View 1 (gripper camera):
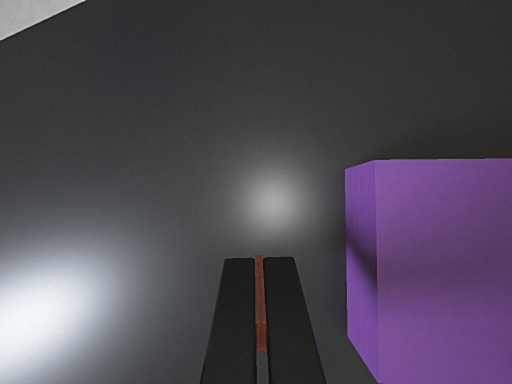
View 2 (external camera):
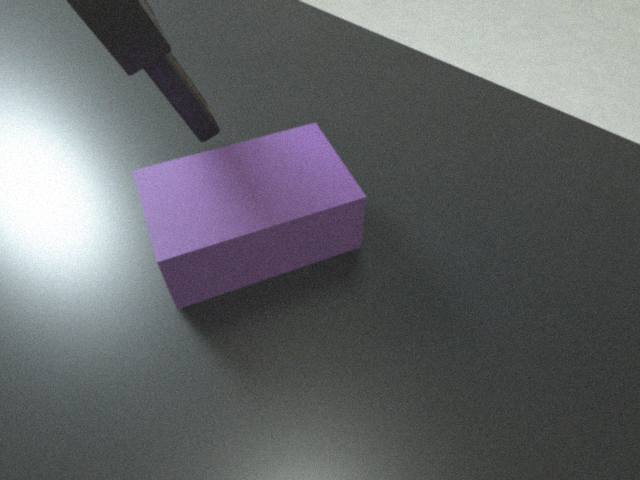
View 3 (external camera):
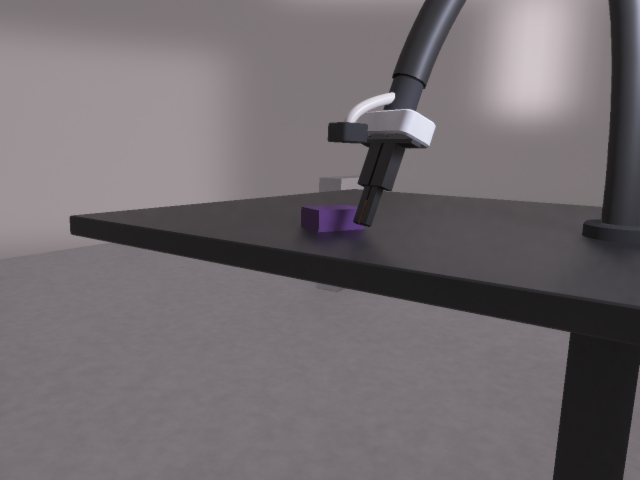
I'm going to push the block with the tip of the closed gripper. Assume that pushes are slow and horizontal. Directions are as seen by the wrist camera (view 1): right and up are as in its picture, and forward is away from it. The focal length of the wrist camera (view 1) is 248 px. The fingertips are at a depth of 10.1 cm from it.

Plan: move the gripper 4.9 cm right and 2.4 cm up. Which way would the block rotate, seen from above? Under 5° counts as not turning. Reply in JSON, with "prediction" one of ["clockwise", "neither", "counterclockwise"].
{"prediction": "clockwise"}
